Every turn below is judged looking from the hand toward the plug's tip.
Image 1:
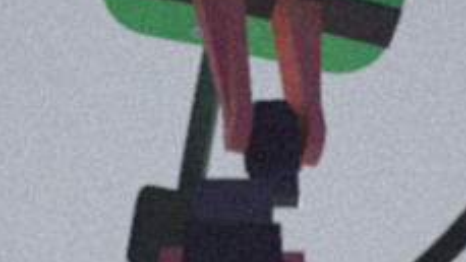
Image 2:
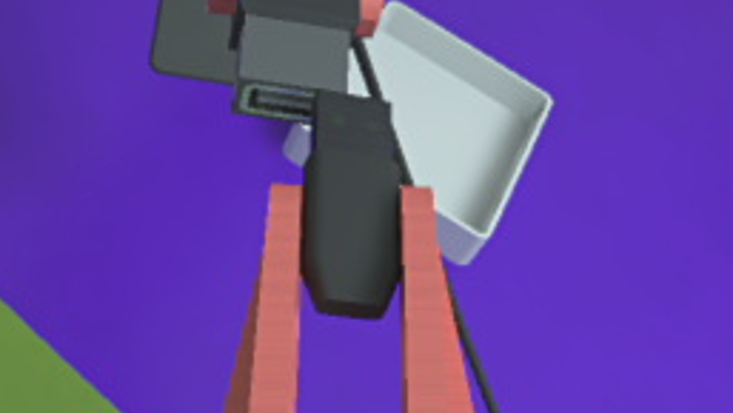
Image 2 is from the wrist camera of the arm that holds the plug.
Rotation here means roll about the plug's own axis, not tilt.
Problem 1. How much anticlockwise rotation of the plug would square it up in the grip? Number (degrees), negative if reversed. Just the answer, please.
16

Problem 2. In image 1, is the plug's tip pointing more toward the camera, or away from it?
toward

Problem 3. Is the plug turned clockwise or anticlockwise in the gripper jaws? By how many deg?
clockwise, 16°
